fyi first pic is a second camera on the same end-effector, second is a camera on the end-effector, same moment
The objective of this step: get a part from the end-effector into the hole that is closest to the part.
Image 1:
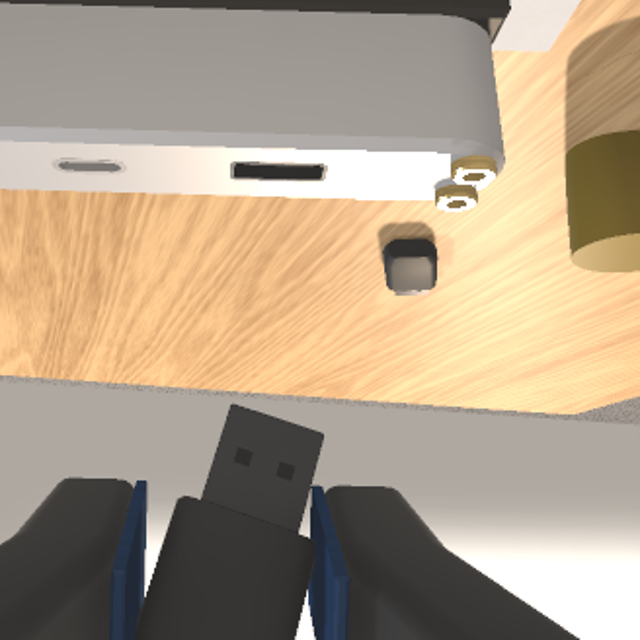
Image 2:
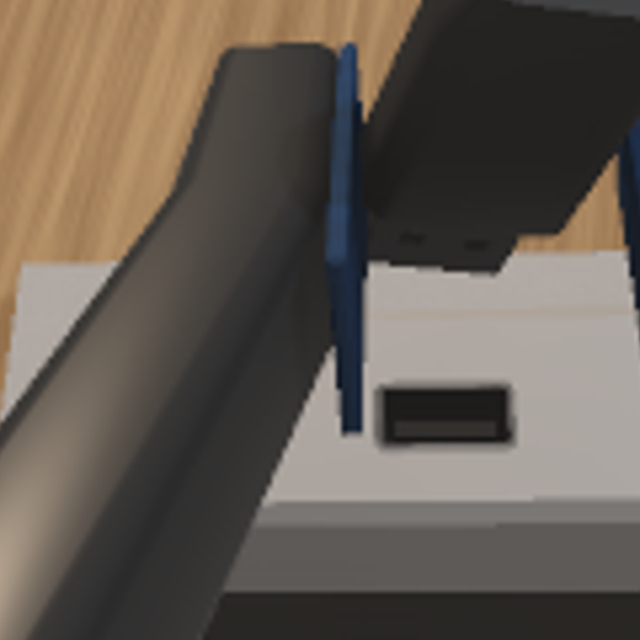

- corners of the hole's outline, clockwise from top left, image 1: (234, 163), (324, 165), (320, 180), (234, 177)
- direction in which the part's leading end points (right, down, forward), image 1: [0.31, -0.85, 0.42]
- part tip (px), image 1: (276, 421)
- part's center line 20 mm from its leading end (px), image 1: (227, 589)
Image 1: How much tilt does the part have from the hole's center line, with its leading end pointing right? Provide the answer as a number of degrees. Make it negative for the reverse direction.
16.4
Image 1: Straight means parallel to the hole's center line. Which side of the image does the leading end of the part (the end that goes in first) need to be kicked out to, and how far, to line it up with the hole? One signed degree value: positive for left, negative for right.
16.4°
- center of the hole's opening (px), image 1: (278, 171)
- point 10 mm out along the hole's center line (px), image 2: (439, 374)
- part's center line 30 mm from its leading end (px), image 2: (523, 70)
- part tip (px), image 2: (426, 242)
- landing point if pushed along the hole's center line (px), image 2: (445, 398)
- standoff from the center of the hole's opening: 33.7 mm
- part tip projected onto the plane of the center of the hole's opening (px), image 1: (276, 176)
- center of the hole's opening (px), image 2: (444, 415)
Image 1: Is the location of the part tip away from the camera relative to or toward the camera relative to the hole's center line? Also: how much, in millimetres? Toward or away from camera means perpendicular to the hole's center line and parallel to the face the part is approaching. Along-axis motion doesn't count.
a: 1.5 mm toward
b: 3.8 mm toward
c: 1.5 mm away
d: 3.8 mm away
c
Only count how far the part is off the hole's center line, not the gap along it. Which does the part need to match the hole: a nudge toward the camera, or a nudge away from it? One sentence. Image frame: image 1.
It needs a nudge toward the camera.
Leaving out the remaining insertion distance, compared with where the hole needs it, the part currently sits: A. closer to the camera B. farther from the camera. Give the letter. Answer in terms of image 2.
B
